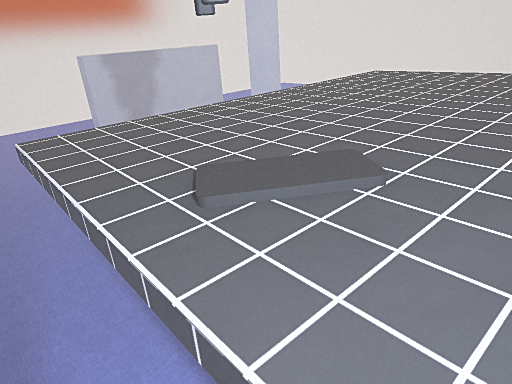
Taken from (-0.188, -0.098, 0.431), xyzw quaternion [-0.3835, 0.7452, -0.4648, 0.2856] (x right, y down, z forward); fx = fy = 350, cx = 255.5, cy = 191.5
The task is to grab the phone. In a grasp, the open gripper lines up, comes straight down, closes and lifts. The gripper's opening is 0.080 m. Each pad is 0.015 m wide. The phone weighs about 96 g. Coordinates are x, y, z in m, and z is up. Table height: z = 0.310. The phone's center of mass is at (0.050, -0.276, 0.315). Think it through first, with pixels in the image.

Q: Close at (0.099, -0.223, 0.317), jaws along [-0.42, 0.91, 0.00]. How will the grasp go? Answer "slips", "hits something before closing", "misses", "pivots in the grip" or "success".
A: Open fingertips: (180, 188) and (234, 159)
Their height above the table: 0.007 m
Way in: clear.
The fingers overlap it by 0.003 m from their tips.
They meet a corner or a slope.
That's too steep for friction to hold.
Answer: slips
